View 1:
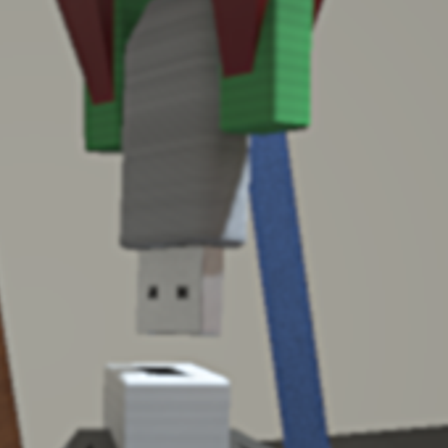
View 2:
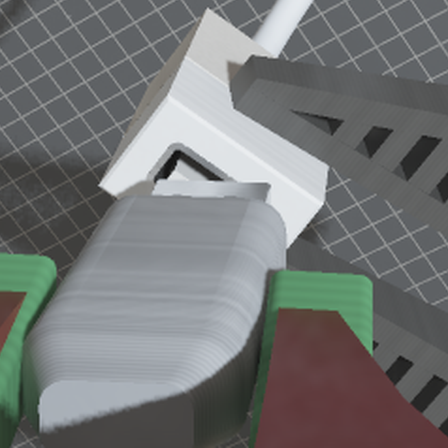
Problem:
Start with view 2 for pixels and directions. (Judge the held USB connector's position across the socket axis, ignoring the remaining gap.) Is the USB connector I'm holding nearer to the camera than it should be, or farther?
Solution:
It's nearer than it should be.
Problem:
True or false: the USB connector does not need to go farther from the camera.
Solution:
False
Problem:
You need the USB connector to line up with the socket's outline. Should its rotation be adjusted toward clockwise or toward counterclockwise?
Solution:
It should be adjusted toward clockwise.
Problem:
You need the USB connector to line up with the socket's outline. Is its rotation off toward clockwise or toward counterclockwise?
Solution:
It's off toward counterclockwise.
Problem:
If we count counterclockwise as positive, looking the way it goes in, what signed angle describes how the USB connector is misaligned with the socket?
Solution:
36°
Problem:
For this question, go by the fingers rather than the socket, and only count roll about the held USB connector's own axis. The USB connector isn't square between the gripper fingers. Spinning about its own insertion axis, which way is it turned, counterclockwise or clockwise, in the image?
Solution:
counterclockwise
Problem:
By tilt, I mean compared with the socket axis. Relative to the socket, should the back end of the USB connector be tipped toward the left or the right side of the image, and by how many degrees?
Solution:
Toward the right side, 3 degrees
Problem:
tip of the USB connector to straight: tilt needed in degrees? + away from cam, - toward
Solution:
-3°
